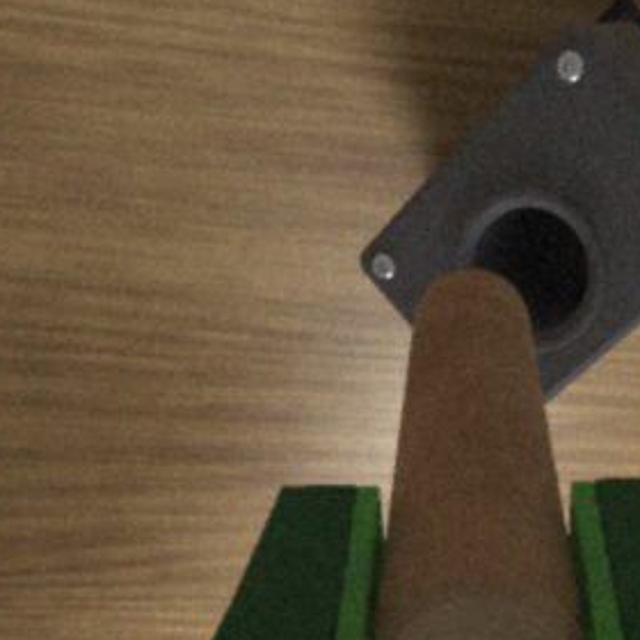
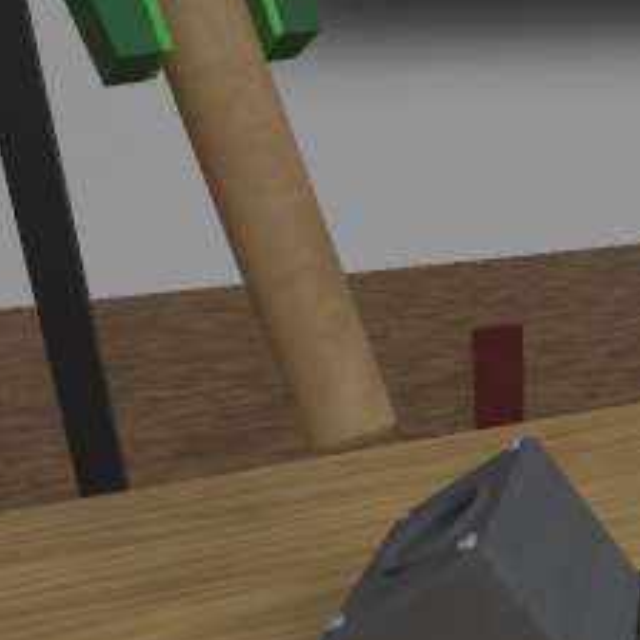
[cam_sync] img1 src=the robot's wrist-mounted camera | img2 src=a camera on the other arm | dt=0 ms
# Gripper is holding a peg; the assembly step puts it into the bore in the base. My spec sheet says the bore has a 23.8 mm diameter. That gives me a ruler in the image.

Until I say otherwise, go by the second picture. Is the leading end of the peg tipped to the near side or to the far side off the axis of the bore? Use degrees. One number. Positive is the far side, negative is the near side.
-3

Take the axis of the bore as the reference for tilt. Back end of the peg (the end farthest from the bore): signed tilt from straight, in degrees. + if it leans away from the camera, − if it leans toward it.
3°

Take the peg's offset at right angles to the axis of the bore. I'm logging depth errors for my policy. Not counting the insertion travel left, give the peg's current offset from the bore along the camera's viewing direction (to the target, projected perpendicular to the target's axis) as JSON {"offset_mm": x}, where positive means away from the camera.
{"offset_mm": -5}

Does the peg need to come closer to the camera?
No.

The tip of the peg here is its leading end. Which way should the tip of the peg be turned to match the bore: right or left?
Right

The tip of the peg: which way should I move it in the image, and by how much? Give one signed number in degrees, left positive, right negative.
-19°
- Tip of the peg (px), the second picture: (354, 441)
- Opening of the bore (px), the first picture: (526, 273)
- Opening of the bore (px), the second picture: (429, 524)
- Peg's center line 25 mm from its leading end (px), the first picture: (472, 373)
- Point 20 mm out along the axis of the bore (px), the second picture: (375, 457)
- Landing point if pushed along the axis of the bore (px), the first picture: (514, 294)
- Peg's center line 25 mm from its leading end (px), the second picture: (314, 332)
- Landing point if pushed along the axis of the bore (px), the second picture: (428, 531)

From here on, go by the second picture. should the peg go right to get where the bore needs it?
yes

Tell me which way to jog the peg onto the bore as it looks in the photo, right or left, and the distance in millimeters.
Right, 1 millimeter
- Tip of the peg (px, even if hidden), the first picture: (471, 326)
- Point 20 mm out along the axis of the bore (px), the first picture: (495, 295)
